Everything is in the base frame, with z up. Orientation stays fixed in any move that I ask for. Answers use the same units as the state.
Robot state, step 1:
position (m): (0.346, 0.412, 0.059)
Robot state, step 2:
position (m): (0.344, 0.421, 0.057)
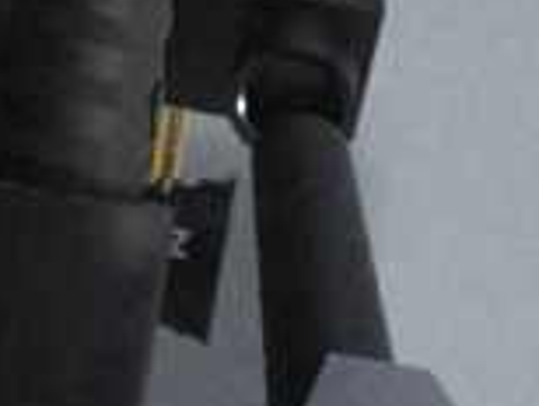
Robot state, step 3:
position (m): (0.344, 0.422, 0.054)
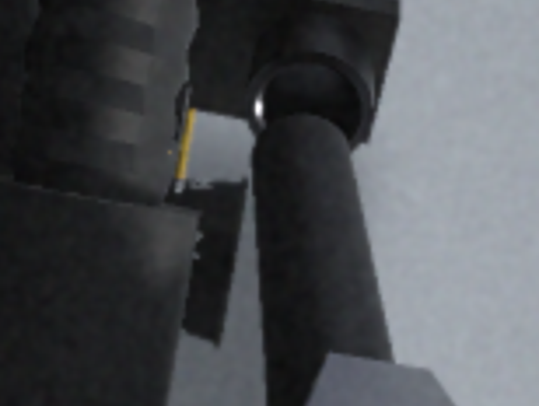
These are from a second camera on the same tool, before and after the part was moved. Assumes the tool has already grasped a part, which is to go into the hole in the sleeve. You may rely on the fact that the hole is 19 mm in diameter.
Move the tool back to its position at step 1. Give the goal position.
(0.346, 0.412, 0.059)

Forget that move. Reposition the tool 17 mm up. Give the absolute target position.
(0.344, 0.422, 0.071)
